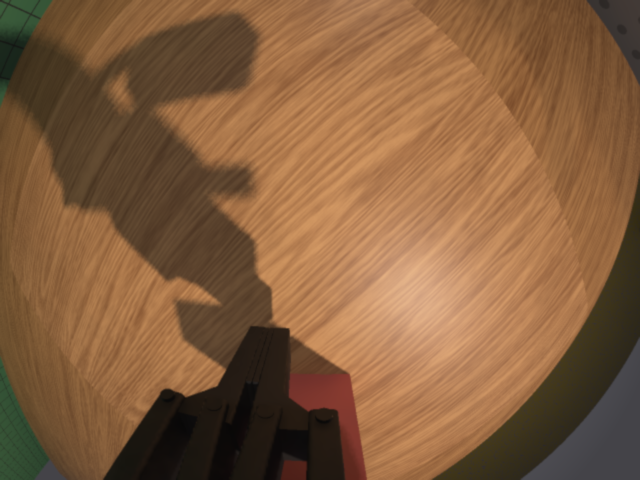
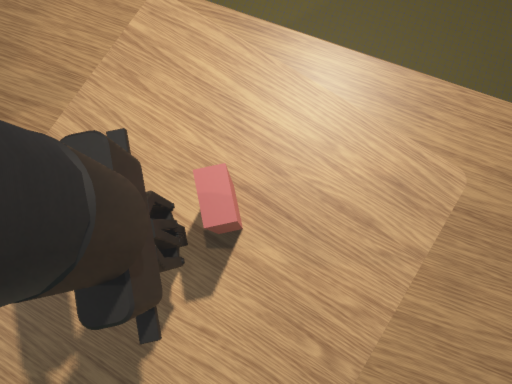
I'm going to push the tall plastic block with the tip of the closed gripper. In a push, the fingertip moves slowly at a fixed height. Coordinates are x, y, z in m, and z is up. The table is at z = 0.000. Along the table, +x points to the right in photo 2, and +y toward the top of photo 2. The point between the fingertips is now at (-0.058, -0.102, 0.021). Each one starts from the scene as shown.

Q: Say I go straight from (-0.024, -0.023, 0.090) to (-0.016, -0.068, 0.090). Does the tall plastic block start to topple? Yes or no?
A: Yes

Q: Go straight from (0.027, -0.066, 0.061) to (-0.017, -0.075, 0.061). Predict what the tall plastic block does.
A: It starts to tip over.

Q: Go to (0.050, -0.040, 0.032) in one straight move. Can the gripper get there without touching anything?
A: No.

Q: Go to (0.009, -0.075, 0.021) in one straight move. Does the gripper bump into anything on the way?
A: Yes.

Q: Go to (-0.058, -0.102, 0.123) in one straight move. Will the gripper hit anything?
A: No
